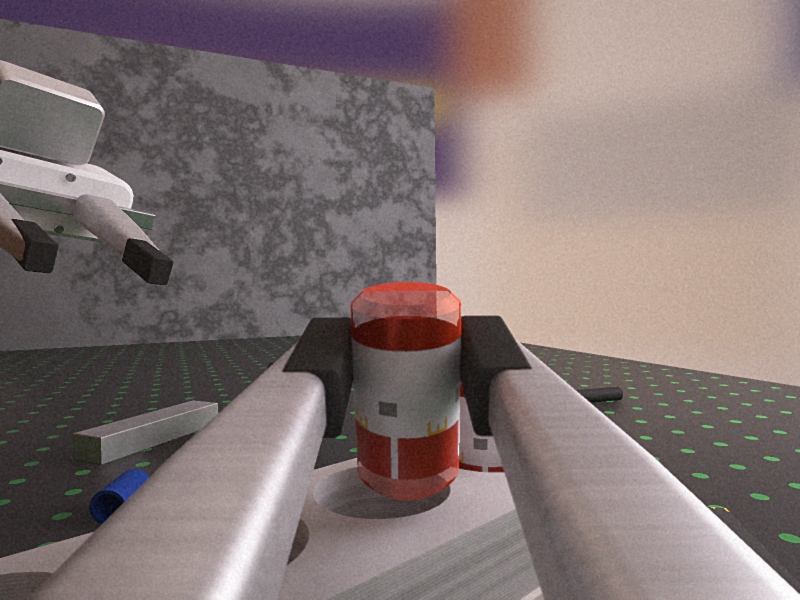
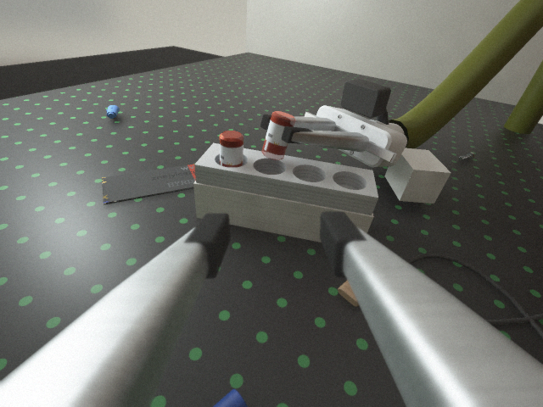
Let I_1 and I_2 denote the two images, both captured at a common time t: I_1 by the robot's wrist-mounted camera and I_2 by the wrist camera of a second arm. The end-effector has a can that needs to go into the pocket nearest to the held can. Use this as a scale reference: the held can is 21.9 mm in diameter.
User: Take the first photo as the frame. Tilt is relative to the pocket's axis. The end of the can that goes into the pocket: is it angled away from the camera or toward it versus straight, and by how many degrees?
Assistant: Away from the camera, 14°

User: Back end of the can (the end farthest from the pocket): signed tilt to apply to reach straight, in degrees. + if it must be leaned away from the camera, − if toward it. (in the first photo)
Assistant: 14°

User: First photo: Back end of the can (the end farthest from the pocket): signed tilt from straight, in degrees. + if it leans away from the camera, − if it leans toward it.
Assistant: -14°

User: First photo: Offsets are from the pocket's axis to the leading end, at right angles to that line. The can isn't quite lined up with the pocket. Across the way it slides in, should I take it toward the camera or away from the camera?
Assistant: away

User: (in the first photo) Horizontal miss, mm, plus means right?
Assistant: 5.9 mm
